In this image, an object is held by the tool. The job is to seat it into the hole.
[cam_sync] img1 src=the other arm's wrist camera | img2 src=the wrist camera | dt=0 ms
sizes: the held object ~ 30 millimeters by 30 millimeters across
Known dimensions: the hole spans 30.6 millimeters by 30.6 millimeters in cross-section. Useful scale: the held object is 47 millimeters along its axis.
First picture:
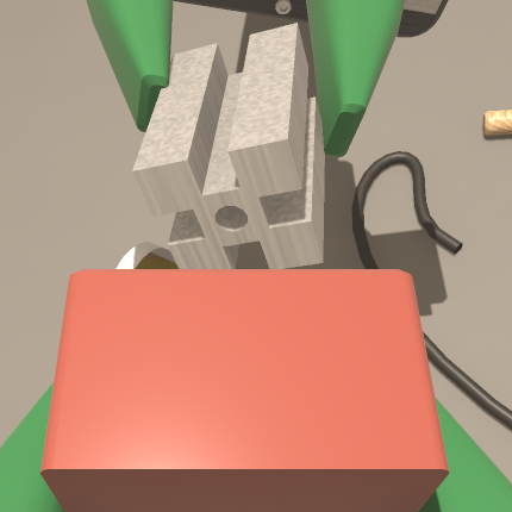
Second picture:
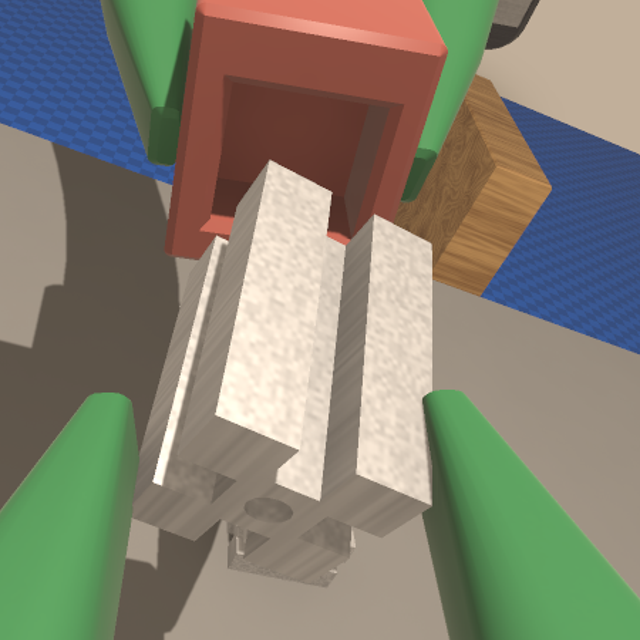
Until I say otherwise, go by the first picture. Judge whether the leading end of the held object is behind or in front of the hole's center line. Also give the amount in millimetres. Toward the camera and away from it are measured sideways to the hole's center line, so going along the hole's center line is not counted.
In front, 0.2 mm

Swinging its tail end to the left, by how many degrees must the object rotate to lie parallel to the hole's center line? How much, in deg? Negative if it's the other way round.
+6

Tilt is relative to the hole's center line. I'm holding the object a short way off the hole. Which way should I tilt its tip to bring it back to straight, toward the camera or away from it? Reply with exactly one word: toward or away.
away

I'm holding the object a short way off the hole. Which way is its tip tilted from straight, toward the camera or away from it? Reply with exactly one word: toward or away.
toward

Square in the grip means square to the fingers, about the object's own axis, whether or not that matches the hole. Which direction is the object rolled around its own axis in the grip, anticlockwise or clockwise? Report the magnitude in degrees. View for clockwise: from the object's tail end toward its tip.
Clockwise, 28 degrees

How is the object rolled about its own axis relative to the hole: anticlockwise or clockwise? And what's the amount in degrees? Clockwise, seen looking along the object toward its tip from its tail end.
Clockwise, 18 degrees

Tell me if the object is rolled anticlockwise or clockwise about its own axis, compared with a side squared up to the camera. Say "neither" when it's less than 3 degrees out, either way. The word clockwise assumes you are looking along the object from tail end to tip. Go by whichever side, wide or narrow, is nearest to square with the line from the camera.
Clockwise

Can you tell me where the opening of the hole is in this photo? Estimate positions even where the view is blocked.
[233, 362]

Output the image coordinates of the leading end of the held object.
[231, 218]

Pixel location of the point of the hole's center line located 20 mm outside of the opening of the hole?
[231, 266]

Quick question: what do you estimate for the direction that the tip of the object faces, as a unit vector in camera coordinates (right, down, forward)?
[-0.12, 0.70, -0.71]

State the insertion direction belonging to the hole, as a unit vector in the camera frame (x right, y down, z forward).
[0.00, 0.83, -0.56]

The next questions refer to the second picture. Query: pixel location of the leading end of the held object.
[305, 259]

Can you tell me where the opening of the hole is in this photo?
[296, 170]

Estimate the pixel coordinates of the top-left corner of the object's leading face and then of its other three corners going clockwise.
[269, 159], [431, 243], [334, 340], [189, 273]

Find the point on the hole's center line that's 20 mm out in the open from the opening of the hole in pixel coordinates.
[301, 224]

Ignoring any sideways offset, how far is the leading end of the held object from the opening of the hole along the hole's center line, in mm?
31.4 mm

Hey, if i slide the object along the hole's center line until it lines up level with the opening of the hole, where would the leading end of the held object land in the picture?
[296, 169]

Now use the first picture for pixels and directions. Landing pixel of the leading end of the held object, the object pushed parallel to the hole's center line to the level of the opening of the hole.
[233, 361]

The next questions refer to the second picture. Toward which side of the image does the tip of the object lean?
Right
